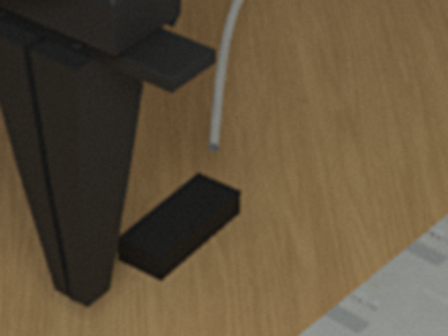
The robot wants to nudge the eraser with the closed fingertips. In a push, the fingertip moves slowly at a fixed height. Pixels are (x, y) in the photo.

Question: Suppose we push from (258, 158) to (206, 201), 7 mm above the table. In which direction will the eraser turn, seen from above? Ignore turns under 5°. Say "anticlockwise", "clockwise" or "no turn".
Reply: no turn

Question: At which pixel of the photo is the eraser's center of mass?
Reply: (180, 225)

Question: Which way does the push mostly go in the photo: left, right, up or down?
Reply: left
